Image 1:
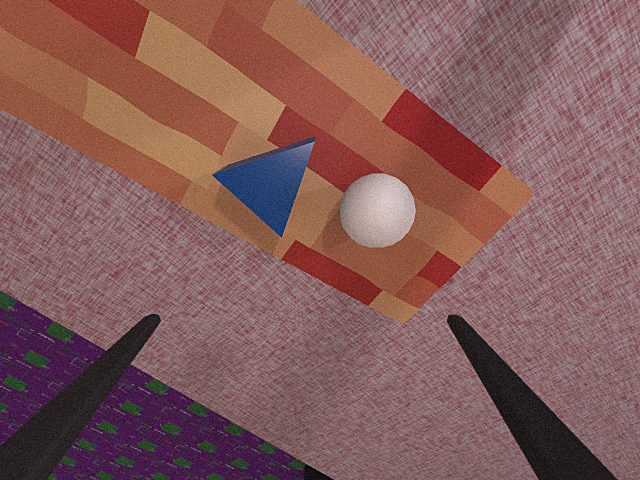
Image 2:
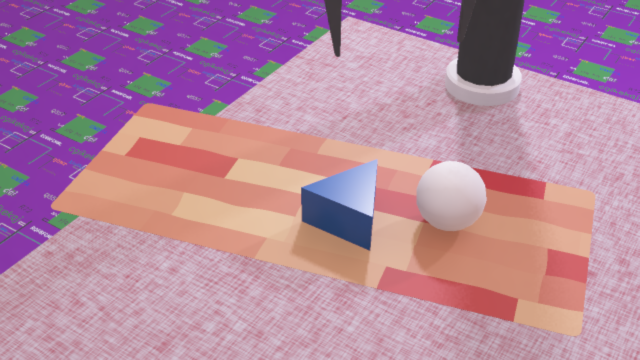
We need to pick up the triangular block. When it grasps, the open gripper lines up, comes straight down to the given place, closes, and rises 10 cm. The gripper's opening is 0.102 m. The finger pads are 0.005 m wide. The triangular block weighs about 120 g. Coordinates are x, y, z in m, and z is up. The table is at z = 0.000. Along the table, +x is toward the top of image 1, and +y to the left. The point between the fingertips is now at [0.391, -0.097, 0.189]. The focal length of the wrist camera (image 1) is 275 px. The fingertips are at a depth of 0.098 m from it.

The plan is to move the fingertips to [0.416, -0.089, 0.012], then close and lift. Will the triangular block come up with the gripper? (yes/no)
no

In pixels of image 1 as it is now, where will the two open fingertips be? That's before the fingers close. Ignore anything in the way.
[246, 159] and [360, 159]

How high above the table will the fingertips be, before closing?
0.012 m
